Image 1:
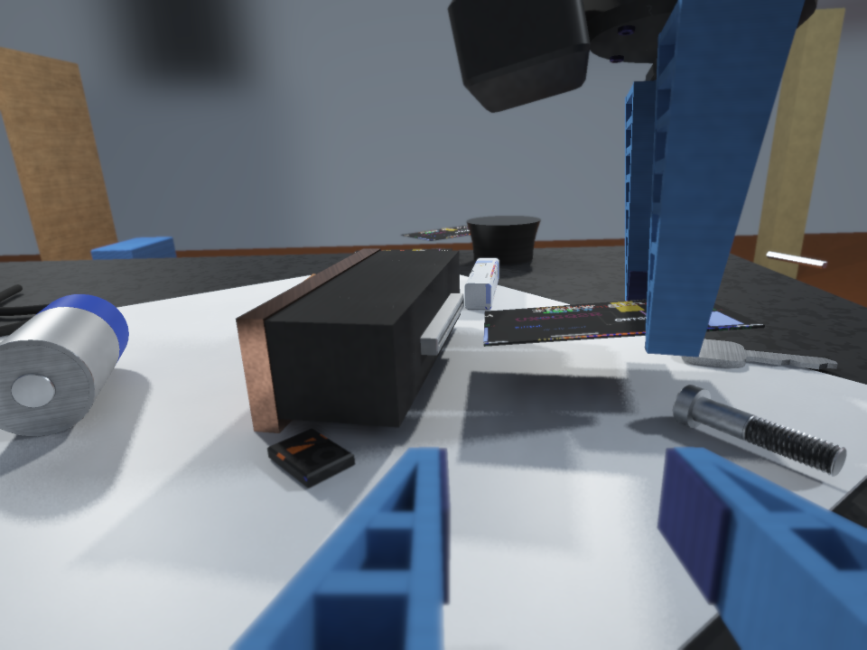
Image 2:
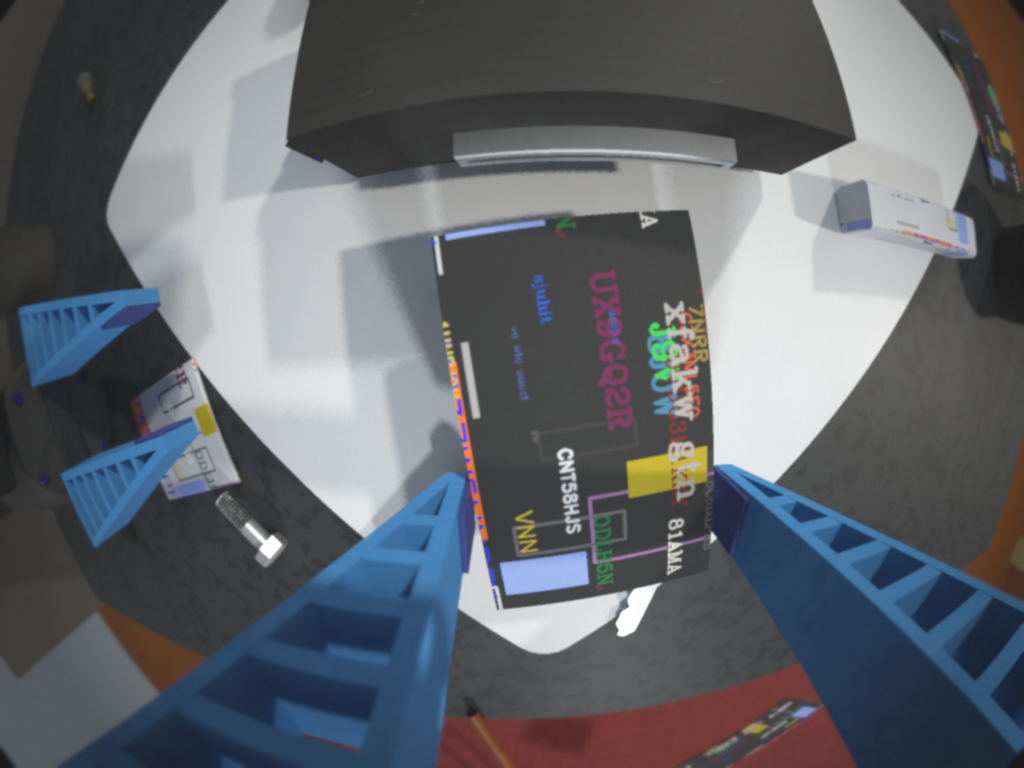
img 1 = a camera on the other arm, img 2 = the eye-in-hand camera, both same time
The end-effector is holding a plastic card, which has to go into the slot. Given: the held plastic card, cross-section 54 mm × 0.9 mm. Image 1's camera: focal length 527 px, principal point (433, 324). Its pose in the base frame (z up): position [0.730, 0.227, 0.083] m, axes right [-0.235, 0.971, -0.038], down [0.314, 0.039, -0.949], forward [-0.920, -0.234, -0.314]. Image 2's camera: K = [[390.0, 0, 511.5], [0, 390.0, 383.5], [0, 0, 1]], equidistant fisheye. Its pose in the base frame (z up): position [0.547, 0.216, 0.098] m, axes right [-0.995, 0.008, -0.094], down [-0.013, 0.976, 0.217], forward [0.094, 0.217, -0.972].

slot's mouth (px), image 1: (452, 320)
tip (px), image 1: (484, 326)
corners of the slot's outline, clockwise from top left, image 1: (463, 299), (463, 303), (439, 346), (438, 341)
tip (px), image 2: (565, 217)
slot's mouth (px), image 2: (600, 156)
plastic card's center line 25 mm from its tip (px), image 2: (584, 340)
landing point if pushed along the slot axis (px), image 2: (561, 155)
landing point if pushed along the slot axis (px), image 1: (448, 325)
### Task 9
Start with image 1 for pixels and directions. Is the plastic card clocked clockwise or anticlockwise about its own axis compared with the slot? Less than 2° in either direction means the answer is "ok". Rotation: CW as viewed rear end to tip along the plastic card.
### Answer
clockwise
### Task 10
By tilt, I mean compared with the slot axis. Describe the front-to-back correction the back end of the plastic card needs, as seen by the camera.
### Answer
Leaning toward the camera
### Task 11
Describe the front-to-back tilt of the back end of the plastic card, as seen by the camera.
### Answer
Leaning away from the camera
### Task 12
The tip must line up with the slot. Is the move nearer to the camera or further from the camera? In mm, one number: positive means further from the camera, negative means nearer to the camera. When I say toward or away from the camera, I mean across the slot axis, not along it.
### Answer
7.7
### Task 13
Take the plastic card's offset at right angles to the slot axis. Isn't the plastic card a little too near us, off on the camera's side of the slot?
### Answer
Yes
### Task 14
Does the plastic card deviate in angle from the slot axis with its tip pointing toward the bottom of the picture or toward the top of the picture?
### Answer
down
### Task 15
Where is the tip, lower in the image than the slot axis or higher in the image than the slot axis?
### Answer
lower
